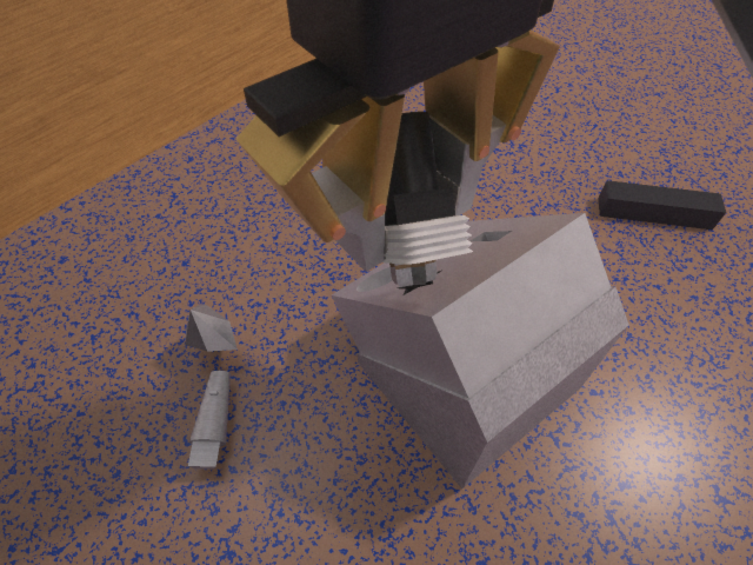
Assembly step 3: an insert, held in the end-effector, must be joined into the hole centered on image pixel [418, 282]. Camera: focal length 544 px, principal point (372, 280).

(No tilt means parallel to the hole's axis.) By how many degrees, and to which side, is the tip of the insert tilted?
17° to the left
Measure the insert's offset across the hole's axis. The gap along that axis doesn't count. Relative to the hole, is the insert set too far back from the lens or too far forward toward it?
Too far forward toward the lens, 27 mm.
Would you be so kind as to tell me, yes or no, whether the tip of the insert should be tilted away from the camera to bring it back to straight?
Yes
